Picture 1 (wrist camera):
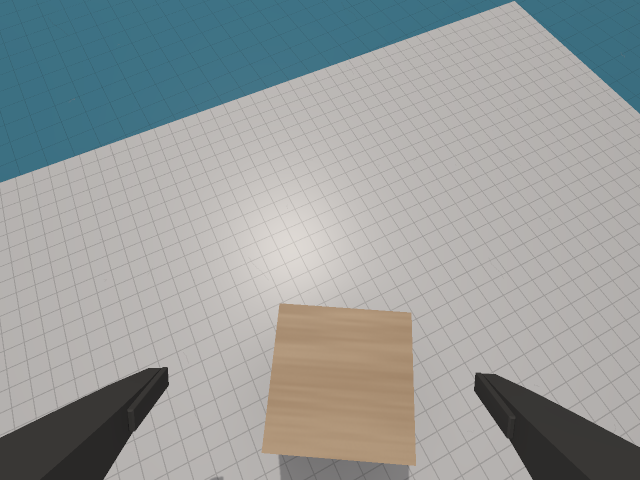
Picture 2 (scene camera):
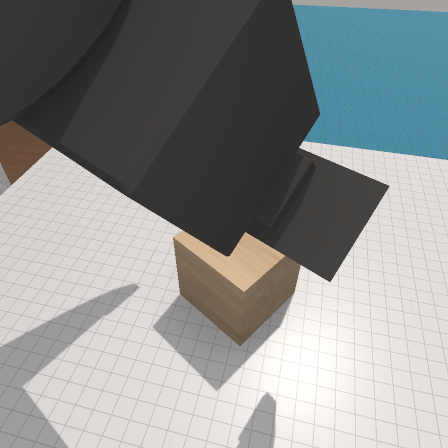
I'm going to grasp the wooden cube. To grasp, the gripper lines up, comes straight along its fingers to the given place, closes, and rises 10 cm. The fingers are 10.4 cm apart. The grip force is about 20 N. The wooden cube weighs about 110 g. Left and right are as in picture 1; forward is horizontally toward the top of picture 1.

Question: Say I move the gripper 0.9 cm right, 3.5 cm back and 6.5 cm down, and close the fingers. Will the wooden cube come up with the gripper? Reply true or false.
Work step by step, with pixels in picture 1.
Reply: Open fingertips: [226, 470] and [454, 475]
Their height above the table: 1.3 cm
Way in: clear.
Between the pads: nothing. They close 0.6 cm to the side of it.
Answer: false
